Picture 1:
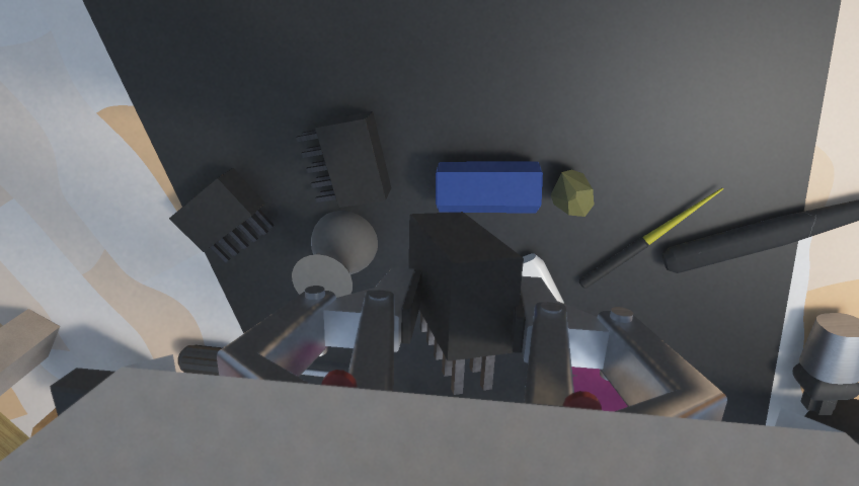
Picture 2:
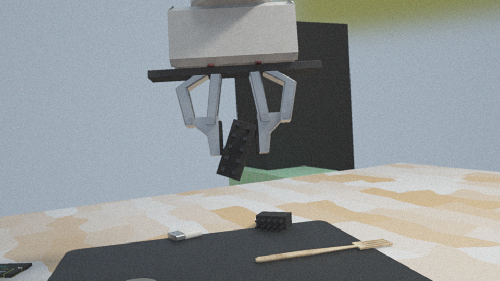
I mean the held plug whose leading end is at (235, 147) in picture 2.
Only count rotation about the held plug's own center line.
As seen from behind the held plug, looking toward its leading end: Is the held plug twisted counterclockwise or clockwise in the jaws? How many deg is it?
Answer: Counterclockwise, 21 degrees
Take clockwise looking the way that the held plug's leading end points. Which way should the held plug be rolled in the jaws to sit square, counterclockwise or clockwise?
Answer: Clockwise
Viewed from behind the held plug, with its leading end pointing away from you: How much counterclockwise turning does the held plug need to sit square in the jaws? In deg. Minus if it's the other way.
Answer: -21
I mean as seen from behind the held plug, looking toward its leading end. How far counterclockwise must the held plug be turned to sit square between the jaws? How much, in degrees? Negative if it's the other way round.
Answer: -21
